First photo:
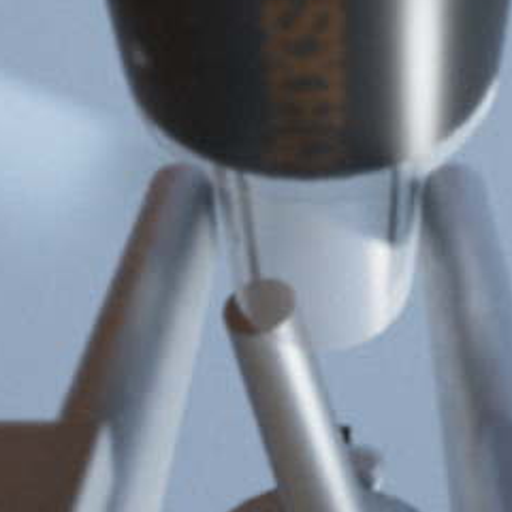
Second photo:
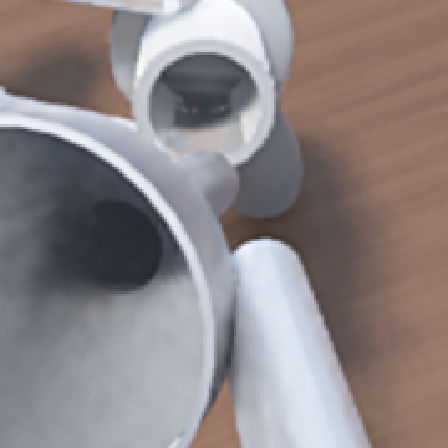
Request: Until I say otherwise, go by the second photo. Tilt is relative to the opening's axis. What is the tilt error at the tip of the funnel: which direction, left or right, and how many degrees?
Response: Right, 13°
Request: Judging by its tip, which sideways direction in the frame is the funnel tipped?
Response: Right
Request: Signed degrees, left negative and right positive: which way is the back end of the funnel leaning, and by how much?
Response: -13°
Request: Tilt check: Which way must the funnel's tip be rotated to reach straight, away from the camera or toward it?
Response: The tip must be rotated 12° toward the camera.
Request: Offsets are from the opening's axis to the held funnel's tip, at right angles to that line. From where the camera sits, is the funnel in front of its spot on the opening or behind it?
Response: behind
